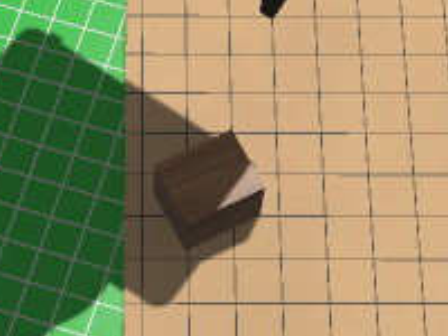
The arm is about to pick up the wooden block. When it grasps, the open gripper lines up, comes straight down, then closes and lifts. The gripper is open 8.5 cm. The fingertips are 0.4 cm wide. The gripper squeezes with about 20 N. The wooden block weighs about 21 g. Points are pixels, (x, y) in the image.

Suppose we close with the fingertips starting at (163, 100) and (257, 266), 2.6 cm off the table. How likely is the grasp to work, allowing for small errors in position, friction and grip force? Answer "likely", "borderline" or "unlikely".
likely
